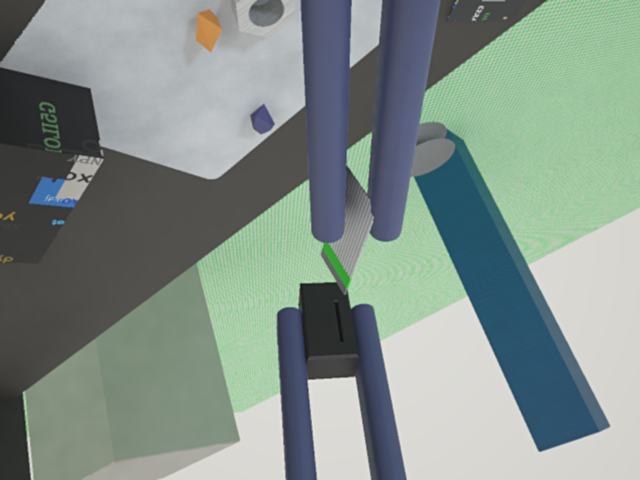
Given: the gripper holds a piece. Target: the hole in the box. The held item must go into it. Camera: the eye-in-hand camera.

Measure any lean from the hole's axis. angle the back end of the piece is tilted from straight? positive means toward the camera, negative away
+4.1°
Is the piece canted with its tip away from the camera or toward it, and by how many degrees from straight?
Tip away from the camera, 4.1°
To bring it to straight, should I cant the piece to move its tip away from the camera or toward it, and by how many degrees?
Tip toward the camera, 4.1°
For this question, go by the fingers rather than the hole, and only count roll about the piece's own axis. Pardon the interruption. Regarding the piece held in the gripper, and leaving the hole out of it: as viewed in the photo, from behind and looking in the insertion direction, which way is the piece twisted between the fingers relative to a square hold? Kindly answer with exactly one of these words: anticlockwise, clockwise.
anticlockwise
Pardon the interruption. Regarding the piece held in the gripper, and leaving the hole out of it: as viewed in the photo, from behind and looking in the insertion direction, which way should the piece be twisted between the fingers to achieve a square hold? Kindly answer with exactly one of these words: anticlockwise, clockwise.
clockwise
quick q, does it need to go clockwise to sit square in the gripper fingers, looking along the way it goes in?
yes
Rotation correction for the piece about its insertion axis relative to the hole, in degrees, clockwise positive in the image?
+22.3
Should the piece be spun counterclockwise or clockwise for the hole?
Clockwise
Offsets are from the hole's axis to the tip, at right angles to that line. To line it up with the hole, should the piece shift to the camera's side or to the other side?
the other side
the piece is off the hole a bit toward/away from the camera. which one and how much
toward, 1 mm
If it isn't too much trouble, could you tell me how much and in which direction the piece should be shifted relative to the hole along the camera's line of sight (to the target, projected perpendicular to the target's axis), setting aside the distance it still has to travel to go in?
1 mm away from the camera
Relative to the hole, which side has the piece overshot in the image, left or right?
Left
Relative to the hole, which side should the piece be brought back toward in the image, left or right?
Right
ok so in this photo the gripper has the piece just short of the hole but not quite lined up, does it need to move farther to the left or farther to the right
farther to the right
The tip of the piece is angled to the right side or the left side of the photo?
It is angled to the left side.
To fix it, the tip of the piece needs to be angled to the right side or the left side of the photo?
It needs to be angled to the right side.
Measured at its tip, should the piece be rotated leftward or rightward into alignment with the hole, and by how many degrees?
Rightward, 6.1°
